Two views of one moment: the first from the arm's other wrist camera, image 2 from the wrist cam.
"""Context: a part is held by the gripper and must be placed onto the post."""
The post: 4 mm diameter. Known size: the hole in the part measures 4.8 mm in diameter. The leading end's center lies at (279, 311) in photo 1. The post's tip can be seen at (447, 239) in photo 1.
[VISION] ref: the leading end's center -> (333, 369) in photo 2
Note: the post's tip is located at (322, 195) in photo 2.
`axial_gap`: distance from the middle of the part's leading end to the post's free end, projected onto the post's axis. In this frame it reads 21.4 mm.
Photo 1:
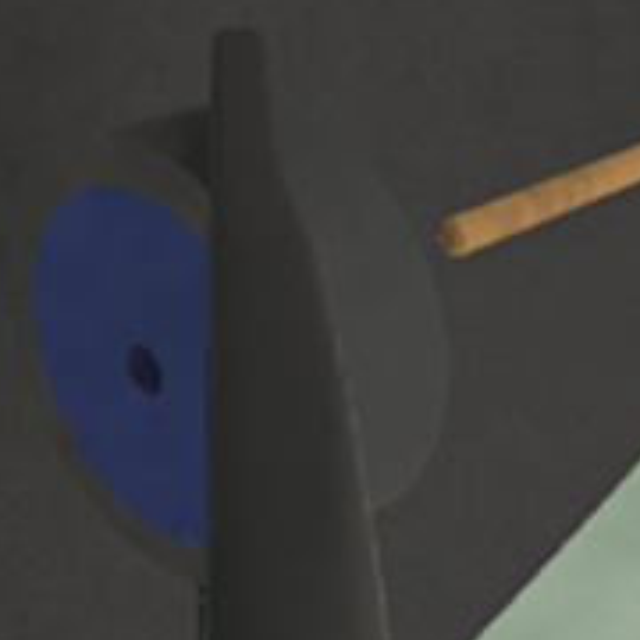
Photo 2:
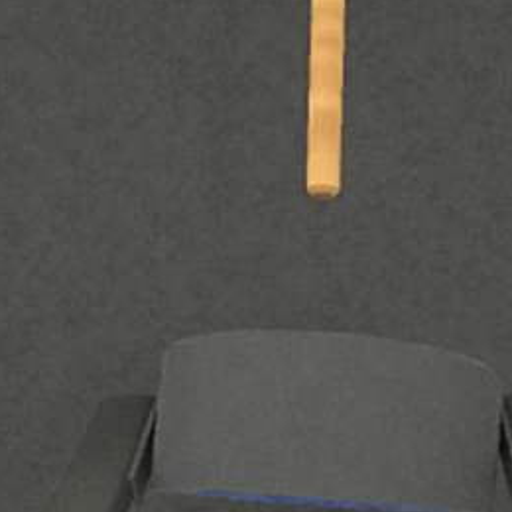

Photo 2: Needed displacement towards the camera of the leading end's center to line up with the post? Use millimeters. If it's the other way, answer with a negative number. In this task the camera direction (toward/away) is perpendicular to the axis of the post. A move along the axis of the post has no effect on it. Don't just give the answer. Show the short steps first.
Photo 2: leading end at (333, 369), post at (322, 195)
Photo 1: leading end at (279, 311), post at (447, 239)
Let g be the gap along the axis, d the offset away from photo 2's camera, and s the offset to the right in photo 2
s ≈ 1.9 mm
In photo 2 it looks 20.8 mm out along the axis: 0.95 g + 0.3 d = 20.8
In photo 1 it looks 0.4 mm across the axis (down is positive): -0.69 d + 0.72 s = 0.4
Solving: g = 21.5 mm, d = 1.4 mm
Answer: 1.4

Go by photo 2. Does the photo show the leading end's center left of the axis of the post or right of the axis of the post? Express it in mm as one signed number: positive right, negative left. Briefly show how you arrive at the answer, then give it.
Leading end at (333, 369), post at (322, 195)
Gap along the axis ≈ 21.4 mm
Pushed straight on, it lands at (338, 199)
Its miss has a component of 15.4 px right
Scale that way ≈ 8.02 px/mm
Offset = 15.4 / 8.02 = 1.9 mm
Answer: 1.9

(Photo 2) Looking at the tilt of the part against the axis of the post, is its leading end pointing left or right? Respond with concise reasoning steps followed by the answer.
Leading end at (333, 369)
10 mm back along its center line: (327, 448)
If it were straight, that would be at (331, 449)
The difference has a component of 4.1 px left
At about 8.04 px/mm, that's 4.1 / 8.04 = 0.5 mm
Its back end leans asin(0.5 / 10) = 3° that way, so its leading end points right
Answer: Right

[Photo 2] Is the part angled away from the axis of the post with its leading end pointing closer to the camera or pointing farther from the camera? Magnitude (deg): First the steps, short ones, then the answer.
If it were straight, the part would be seen about 84° from end-on
It's seen about 79° from end-on
Its back end leans 84 - 79 = 5° closer to the camera, so its leading end points farther from the camera
Answer: 5° farther
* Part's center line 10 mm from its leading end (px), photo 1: (201, 345)
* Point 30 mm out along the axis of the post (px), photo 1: (217, 330)
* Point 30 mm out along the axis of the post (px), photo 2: (316, 437)
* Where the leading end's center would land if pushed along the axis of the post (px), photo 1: (434, 249)

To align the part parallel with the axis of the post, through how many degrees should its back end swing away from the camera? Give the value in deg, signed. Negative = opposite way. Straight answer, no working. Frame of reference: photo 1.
6

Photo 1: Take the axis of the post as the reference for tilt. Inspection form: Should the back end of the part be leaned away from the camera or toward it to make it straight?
The back end should be leaned 6° away from the camera.

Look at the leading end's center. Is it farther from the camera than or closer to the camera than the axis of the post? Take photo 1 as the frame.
Farther

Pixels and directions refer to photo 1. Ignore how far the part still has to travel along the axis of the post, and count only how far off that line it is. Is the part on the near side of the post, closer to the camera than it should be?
No
